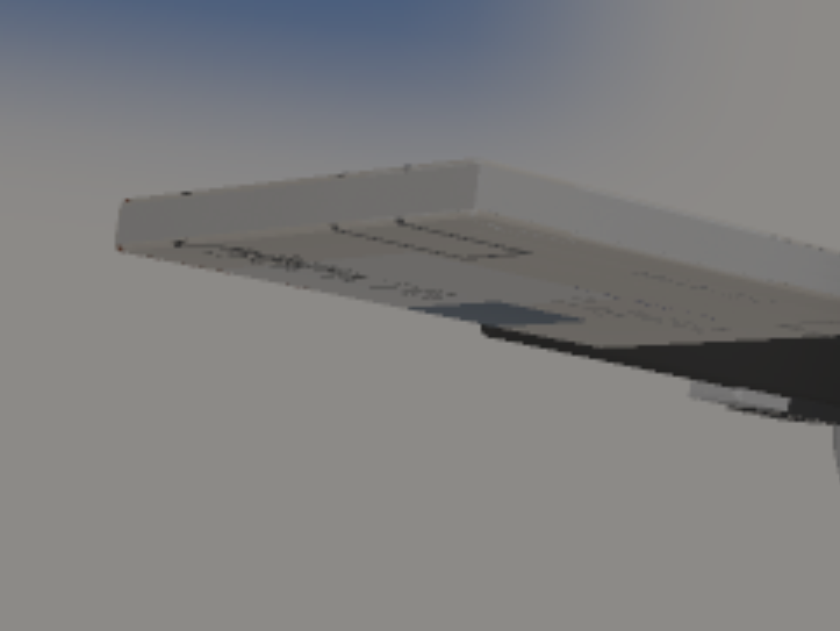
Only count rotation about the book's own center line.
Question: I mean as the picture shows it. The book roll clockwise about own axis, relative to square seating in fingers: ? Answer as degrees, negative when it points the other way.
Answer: -5
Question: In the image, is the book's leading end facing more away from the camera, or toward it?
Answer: Toward
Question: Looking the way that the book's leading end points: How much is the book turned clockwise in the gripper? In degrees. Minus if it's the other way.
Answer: 5
